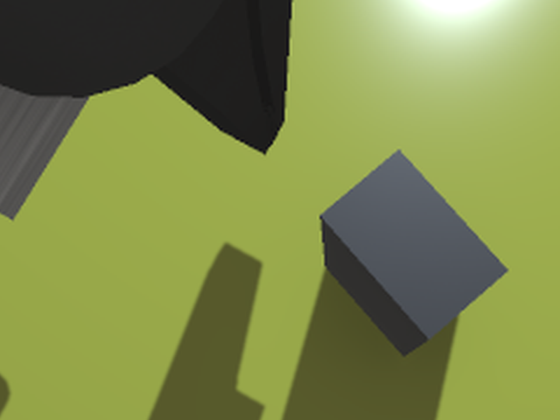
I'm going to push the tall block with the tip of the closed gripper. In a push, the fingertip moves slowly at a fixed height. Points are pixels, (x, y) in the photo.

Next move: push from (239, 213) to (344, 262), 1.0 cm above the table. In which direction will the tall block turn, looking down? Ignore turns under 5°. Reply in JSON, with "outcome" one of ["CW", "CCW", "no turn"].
{"outcome": "no turn"}

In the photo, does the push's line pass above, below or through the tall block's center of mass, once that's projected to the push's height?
Through it

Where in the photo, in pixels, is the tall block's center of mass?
(401, 268)

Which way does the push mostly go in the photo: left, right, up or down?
right
